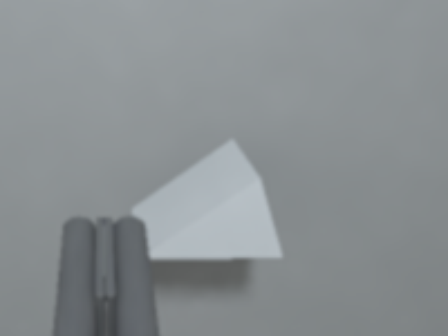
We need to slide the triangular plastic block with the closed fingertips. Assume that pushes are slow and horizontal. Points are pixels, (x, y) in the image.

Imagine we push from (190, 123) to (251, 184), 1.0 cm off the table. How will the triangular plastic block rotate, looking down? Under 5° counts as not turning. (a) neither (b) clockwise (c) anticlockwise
b
